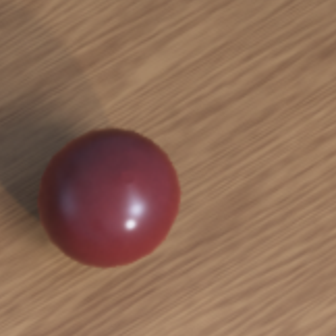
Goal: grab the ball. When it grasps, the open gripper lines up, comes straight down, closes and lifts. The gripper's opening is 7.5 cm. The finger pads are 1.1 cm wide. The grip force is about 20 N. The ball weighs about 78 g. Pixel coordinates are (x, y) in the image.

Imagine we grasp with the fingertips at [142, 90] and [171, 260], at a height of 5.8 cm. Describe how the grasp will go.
It slips out of the fingers as they lift.
